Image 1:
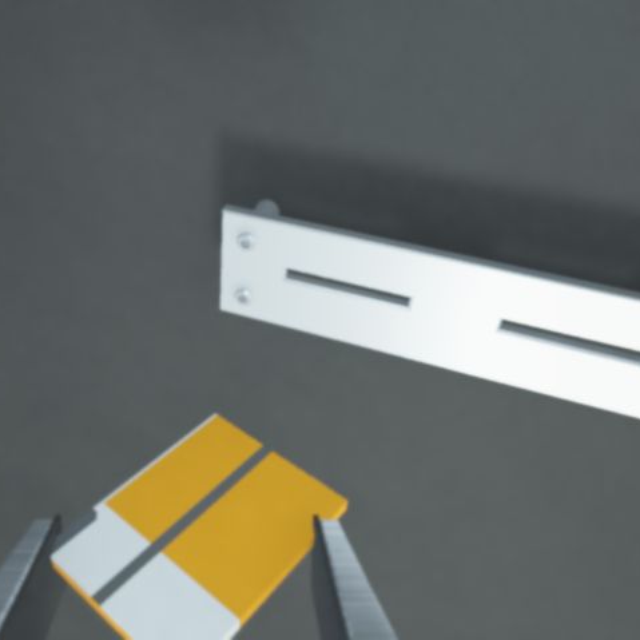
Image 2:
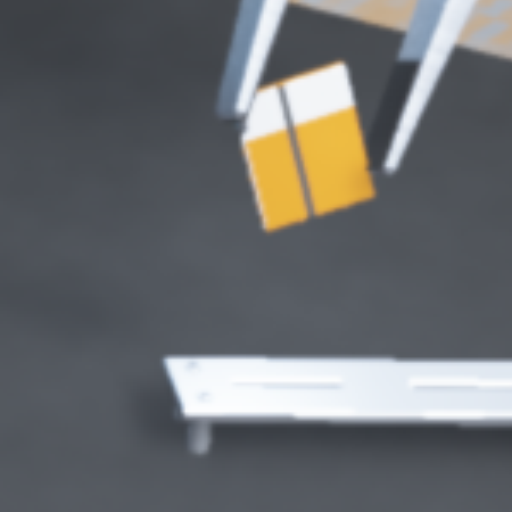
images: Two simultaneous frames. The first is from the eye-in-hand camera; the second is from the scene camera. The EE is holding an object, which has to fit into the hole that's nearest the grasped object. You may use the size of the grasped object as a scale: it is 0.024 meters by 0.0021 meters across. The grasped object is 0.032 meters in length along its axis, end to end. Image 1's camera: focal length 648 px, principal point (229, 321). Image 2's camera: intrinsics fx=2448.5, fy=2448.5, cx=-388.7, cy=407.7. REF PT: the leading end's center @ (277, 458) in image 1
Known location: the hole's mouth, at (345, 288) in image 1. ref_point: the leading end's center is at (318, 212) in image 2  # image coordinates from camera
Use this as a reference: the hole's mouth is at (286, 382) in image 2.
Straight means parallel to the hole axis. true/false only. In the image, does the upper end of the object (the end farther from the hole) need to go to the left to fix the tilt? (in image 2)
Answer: false
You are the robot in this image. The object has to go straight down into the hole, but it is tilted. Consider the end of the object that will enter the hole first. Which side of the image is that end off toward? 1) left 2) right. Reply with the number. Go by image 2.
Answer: 2
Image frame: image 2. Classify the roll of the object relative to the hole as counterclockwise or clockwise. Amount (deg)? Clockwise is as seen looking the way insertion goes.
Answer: counterclockwise, 1°
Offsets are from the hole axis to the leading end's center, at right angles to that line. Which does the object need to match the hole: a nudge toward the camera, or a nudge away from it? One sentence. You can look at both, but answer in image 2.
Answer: It needs a nudge away from the camera.
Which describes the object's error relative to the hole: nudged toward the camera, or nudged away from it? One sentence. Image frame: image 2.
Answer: It's nudged toward the camera.
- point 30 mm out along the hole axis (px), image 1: (303, 392)
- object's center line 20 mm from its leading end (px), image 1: (179, 548)
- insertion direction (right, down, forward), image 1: [0.35, -0.59, 0.73]
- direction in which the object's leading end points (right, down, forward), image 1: [0.66, -0.43, 0.61]
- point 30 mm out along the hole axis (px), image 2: (308, 265)
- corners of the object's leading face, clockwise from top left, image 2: (263, 228), (371, 193), (374, 196), (266, 232)
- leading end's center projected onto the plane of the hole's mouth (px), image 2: (287, 385)
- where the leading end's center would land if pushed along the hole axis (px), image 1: (344, 293)
